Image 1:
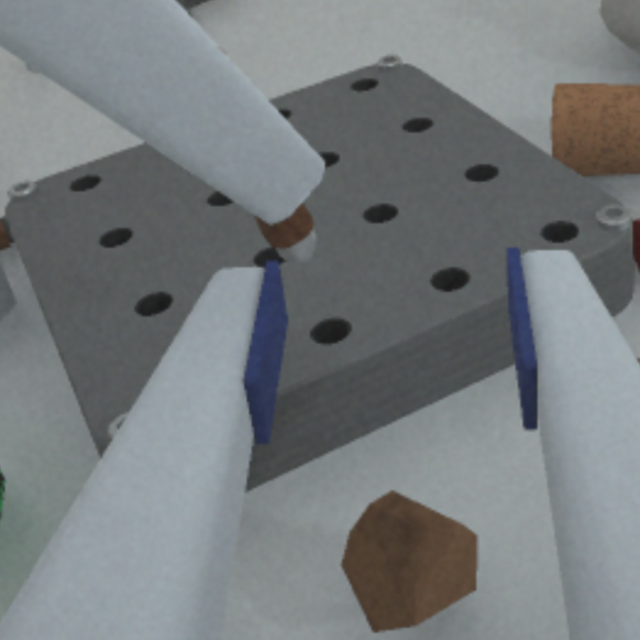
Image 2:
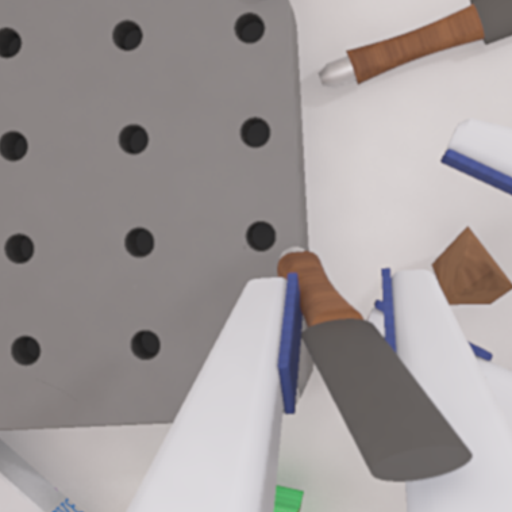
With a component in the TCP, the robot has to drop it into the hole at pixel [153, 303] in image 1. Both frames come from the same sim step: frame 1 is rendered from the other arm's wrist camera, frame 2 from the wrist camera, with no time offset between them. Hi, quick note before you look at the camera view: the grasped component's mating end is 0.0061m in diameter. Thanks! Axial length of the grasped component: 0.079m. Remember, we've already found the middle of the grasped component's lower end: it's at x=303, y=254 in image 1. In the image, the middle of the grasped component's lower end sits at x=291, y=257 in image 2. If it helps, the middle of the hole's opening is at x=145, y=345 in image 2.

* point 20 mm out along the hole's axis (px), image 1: x=122, y=210
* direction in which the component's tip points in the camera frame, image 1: [0.23, 0.57, 0.79]
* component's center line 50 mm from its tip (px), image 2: x=355, y=358
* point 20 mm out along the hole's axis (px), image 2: x=117, y=359
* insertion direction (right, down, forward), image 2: [0.03, -0.03, 1.00]
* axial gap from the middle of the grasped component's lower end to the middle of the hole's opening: 22.6 mm
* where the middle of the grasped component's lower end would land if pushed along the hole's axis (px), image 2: x=302, y=253
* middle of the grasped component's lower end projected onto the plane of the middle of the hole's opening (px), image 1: x=330, y=370

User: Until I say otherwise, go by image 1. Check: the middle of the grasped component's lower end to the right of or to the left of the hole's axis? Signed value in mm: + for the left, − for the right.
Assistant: -25.2

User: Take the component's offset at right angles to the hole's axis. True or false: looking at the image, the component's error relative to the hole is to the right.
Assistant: True

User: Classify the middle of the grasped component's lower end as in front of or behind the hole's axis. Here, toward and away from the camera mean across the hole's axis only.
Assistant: in front

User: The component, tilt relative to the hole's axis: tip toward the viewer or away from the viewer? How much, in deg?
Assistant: away, 18.4 degrees

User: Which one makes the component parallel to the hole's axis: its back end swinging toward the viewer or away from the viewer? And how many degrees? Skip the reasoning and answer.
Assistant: away, 18.4 degrees

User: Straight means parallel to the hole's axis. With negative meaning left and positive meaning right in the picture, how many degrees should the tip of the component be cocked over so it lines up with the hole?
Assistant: -11.6°

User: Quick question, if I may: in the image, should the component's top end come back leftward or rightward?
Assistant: It should come back 11.6° rightward.
